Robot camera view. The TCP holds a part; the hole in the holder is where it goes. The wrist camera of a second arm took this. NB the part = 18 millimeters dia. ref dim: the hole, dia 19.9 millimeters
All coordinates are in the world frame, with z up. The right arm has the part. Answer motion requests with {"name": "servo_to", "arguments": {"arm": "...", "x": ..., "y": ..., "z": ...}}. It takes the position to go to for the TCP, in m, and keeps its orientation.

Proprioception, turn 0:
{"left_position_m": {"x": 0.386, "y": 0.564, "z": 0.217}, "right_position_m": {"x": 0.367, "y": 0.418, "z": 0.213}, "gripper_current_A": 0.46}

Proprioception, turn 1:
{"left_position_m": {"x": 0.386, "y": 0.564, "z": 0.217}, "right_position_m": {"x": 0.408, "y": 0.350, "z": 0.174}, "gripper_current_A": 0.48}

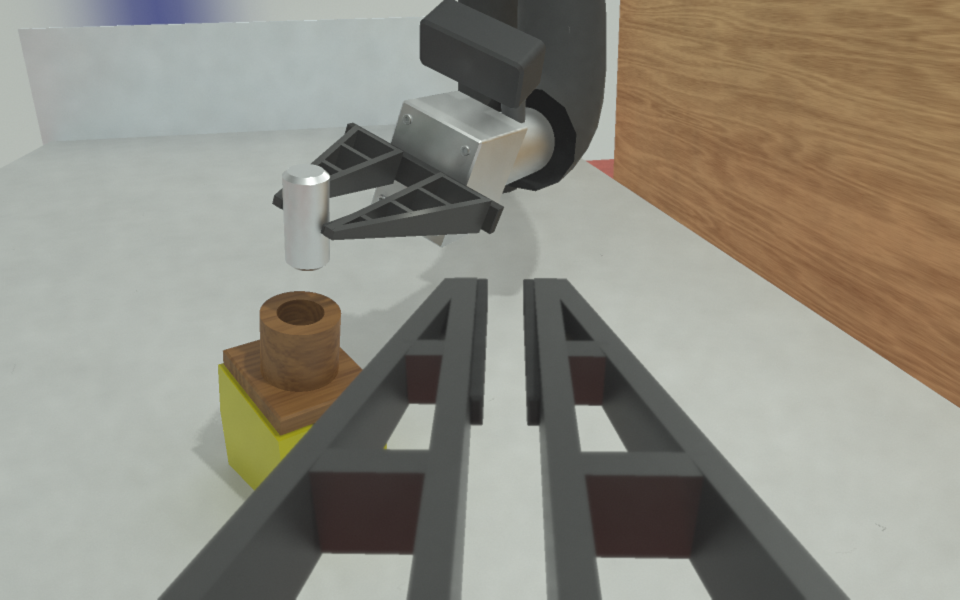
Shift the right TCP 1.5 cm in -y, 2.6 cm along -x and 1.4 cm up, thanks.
{"name": "servo_to", "arguments": {"arm": "right", "x": 0.382, "y": 0.335, "z": 0.188}}
